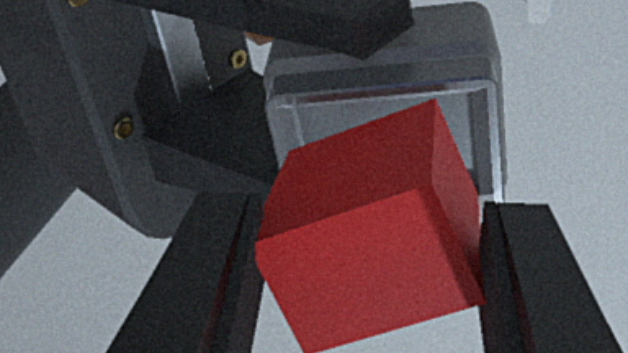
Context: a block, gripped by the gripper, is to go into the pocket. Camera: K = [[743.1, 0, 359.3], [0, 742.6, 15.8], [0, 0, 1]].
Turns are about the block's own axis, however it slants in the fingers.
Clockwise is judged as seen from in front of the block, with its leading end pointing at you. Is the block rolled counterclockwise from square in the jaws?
no
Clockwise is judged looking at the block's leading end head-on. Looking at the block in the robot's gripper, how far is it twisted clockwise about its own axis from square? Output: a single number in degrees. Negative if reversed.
25
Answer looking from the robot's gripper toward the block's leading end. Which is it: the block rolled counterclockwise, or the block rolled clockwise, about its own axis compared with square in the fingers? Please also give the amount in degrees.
counterclockwise, 25°
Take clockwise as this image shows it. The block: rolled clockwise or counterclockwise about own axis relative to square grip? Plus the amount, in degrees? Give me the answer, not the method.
counterclockwise, 25°
